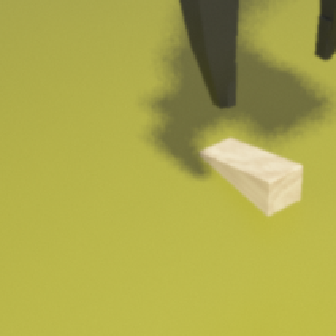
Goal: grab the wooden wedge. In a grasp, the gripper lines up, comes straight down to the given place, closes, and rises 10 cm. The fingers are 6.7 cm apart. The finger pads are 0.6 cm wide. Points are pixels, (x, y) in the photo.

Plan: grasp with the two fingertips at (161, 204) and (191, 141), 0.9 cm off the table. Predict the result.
The fingers miss it, and close on air.
